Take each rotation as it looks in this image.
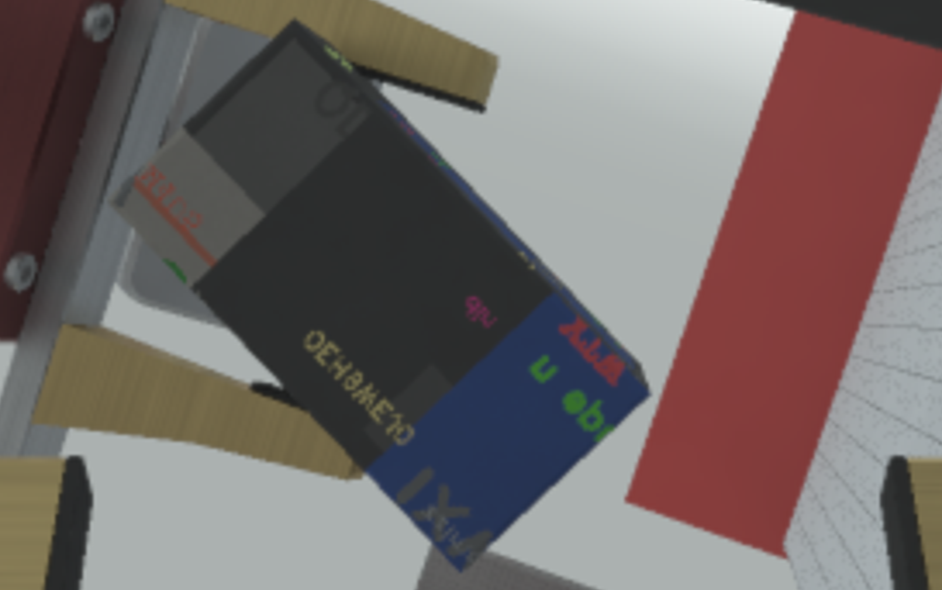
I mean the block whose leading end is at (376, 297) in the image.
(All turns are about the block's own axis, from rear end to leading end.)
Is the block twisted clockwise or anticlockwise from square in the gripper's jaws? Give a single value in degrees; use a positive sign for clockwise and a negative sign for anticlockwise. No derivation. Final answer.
28

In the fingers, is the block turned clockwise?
Yes
